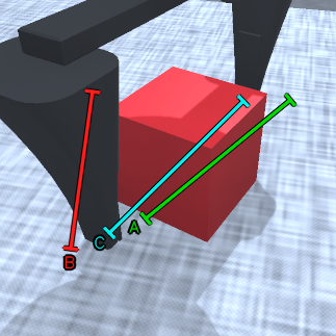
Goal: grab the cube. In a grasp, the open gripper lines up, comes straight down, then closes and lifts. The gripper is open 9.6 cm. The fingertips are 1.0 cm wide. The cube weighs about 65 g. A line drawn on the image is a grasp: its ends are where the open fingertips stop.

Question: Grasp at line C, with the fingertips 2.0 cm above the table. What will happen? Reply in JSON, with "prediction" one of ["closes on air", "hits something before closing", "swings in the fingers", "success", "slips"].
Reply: {"prediction": "success"}
